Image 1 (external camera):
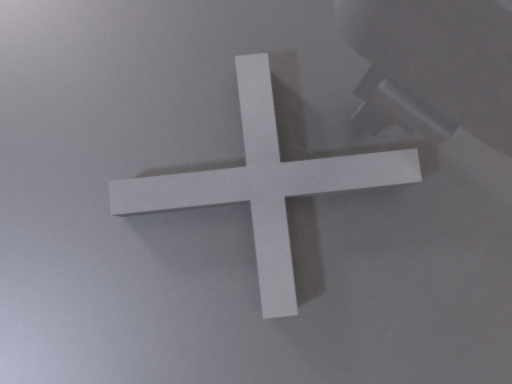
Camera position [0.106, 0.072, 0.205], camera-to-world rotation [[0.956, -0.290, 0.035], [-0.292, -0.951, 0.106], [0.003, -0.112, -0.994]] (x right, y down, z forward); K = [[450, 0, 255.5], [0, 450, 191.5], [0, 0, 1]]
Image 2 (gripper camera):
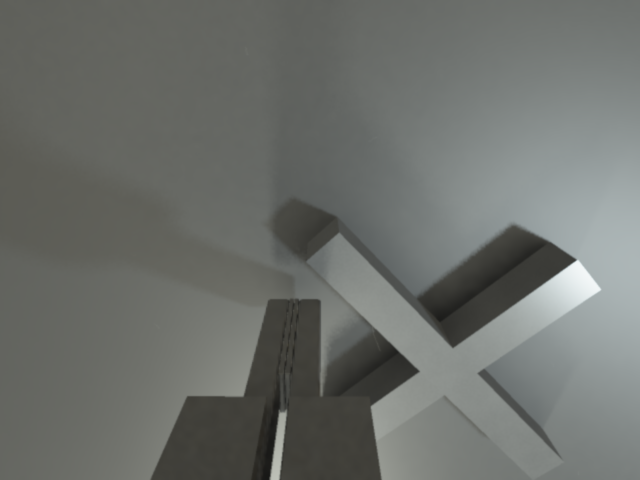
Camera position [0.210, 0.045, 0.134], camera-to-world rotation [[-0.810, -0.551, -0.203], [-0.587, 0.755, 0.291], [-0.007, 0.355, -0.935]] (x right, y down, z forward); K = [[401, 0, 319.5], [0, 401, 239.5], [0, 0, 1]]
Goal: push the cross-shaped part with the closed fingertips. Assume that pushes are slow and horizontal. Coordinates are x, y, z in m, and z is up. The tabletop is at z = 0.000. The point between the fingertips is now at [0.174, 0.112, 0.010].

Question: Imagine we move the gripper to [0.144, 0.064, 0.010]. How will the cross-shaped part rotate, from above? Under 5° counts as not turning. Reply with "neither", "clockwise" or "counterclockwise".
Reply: clockwise

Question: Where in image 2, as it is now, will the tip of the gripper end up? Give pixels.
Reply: [449, 259]

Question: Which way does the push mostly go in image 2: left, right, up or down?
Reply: right

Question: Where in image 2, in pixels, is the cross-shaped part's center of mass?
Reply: [442, 357]

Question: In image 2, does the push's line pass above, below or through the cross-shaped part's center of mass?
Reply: Above it

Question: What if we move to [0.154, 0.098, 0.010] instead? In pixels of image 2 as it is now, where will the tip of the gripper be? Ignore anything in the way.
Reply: [362, 314]
